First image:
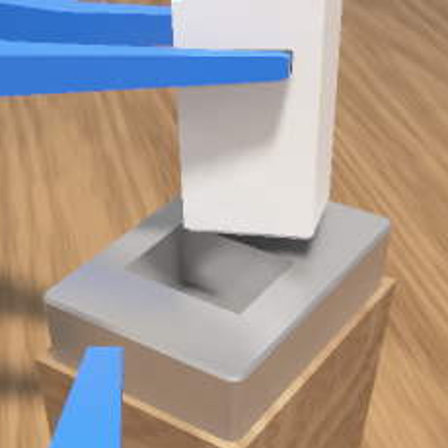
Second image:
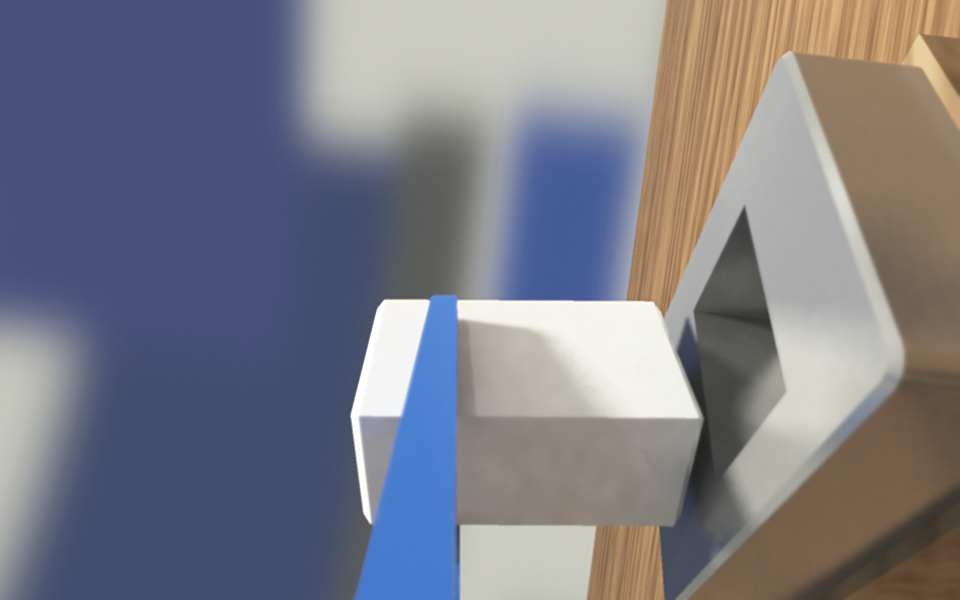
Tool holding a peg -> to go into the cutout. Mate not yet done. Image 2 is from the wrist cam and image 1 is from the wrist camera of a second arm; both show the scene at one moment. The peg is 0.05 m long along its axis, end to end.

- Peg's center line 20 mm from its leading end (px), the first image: (258, 132)
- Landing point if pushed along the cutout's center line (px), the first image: (257, 228)
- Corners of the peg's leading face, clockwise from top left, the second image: (660, 311), (703, 418), (680, 515), (645, 399)
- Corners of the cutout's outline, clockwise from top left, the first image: (122, 269), (182, 223), (295, 261), (239, 314)
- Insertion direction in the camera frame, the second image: [0.99, 0.12, -0.01]
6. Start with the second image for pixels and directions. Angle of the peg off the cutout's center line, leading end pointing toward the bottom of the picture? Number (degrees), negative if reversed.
-6
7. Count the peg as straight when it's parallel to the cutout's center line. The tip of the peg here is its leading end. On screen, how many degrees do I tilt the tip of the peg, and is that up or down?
6°, down
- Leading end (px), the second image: (669, 407)
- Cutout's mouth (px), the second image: (730, 342)
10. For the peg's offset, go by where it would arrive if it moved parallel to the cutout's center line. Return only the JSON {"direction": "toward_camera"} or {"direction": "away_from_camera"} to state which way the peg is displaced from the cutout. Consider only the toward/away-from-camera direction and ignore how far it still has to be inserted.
{"direction": "away_from_camera"}
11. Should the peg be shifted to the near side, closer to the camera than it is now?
Yes
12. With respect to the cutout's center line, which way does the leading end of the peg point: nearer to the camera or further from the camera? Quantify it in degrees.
0 degrees
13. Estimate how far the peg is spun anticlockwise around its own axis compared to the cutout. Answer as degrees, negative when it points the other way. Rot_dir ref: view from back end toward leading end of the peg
18
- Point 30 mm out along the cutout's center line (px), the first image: (210, 139)
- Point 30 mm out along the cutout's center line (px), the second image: (523, 317)
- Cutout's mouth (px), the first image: (208, 265)
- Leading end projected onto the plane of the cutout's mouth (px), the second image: (688, 409)
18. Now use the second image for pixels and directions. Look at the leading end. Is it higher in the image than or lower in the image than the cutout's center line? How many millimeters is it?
11 mm lower
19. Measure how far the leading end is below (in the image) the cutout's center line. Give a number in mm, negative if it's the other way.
11
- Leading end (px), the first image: (257, 216)
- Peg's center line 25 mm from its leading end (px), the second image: (520, 406)
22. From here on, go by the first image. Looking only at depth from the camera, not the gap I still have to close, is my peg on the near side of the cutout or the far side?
It's on the far side.
